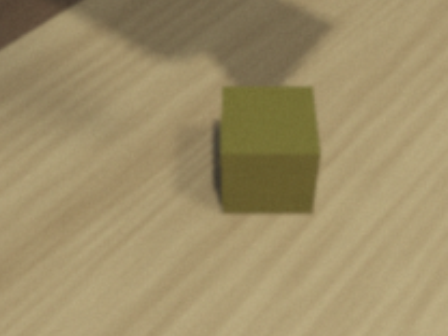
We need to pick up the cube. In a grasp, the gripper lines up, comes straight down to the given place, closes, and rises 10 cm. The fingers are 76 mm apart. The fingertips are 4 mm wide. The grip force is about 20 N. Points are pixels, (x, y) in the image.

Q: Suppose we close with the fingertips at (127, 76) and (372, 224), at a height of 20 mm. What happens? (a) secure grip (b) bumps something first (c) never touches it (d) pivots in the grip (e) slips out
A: e
